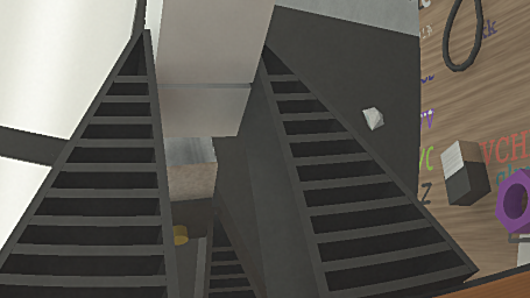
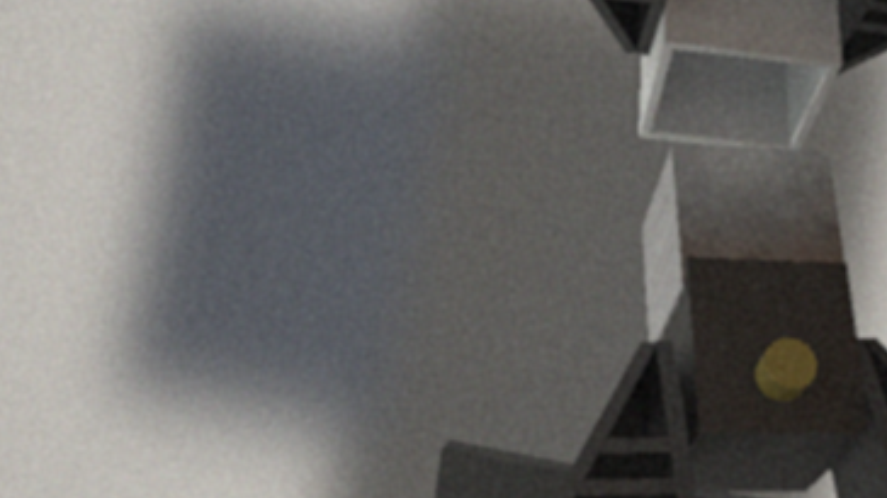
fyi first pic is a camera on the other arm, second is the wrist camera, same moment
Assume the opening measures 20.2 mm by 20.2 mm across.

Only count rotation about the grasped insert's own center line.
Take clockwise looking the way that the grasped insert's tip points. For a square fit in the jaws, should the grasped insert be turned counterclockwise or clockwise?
Counterclockwise
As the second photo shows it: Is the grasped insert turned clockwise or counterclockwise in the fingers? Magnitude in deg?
Clockwise, 5°
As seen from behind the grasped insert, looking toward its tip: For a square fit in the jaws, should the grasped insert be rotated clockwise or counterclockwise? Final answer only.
Counterclockwise
